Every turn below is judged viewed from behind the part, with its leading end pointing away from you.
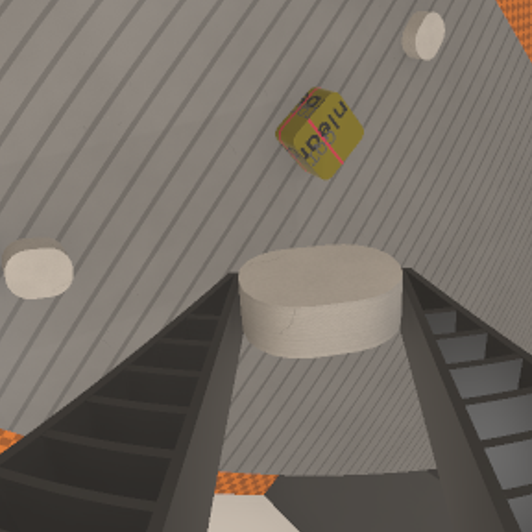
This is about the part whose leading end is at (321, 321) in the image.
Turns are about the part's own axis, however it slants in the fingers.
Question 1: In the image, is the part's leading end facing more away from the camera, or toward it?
away

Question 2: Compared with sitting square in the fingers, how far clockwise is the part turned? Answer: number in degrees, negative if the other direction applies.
-11

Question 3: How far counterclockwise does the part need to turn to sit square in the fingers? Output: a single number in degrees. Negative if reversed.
-11
